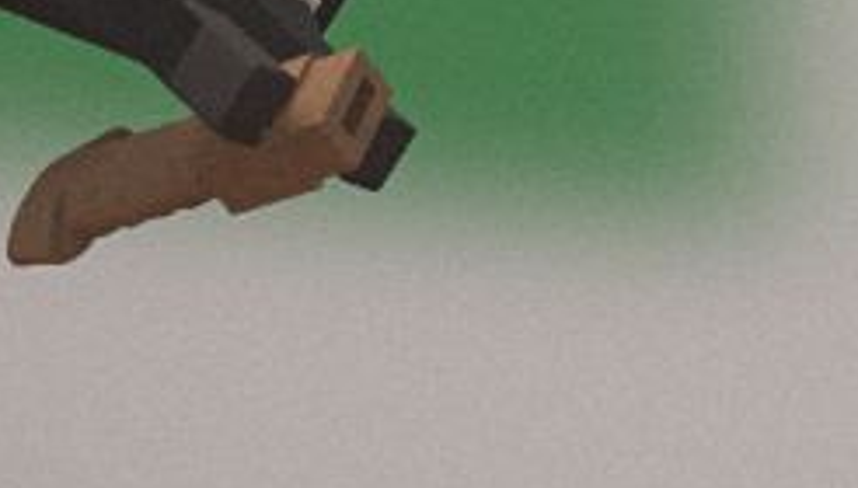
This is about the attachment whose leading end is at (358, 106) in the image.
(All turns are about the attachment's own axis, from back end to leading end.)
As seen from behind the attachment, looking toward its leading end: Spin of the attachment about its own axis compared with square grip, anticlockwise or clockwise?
Anticlockwise

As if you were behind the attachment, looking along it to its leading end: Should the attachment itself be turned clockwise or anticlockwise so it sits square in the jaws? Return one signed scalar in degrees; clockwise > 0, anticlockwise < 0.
30
